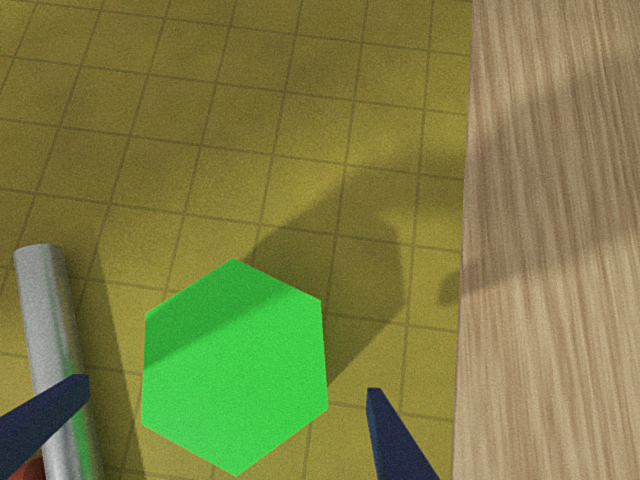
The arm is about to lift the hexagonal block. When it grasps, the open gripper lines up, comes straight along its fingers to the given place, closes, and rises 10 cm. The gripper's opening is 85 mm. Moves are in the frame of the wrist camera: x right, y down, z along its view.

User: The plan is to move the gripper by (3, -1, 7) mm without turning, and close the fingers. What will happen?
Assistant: It's held firmly, and lifts cleanly.

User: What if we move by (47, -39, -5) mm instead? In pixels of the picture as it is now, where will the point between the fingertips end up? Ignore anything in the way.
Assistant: (384, 267)
